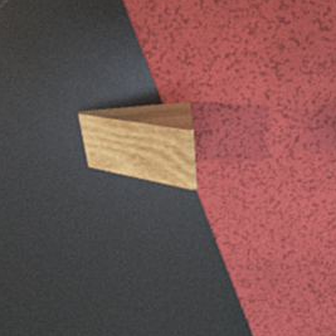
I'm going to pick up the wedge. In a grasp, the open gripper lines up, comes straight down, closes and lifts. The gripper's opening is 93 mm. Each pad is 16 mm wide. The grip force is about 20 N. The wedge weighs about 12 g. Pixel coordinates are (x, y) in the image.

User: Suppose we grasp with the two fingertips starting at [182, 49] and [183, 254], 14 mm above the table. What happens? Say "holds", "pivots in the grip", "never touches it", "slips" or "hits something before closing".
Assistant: holds
